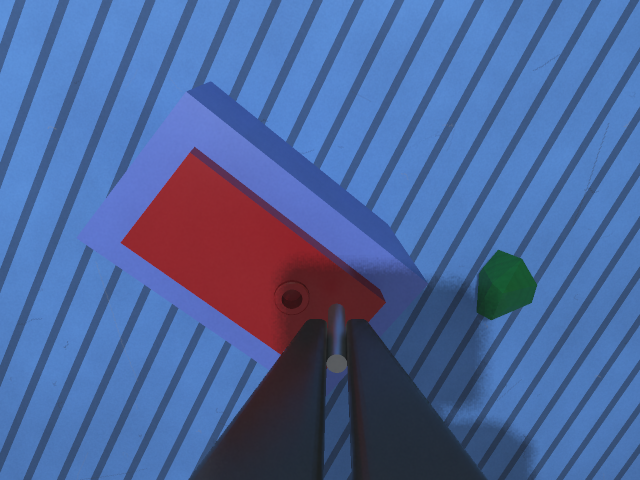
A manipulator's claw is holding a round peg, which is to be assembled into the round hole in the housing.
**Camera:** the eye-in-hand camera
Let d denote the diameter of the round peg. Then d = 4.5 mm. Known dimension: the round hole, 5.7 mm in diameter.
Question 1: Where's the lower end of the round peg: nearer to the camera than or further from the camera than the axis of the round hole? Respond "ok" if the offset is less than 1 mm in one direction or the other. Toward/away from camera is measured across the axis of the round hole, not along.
Further
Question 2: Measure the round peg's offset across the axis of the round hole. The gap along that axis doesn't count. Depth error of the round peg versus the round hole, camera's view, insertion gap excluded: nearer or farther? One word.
farther
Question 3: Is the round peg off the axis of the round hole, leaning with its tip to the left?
No
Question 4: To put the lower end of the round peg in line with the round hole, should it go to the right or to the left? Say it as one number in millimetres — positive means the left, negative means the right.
11
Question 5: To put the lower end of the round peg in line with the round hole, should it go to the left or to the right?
Left
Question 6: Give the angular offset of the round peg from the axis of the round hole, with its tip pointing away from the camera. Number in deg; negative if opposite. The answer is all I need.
1
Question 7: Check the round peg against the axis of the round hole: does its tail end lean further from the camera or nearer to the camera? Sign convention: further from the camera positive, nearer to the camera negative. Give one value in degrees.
-1
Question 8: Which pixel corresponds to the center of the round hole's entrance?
[291, 299]
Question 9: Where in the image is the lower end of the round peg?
[336, 311]
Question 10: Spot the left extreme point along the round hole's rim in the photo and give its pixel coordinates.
[281, 300]
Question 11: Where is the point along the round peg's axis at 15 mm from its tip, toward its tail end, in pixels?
[336, 336]
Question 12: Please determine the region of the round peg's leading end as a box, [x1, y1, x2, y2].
[328, 303, 345, 319]
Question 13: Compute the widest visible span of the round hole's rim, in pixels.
21
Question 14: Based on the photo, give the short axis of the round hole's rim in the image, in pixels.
19
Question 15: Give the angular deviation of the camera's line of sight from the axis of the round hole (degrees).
23
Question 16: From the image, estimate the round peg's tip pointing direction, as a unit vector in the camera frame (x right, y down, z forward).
[0.02, -0.29, 0.96]
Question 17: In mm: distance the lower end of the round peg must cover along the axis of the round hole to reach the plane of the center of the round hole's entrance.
7 mm
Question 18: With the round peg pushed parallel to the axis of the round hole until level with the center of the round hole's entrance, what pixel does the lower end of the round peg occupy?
[333, 301]
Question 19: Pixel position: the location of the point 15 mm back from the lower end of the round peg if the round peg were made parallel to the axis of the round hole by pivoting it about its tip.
[342, 337]
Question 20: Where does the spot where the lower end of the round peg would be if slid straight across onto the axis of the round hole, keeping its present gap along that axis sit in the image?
[292, 309]
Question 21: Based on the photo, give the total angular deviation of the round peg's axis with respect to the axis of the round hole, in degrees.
6
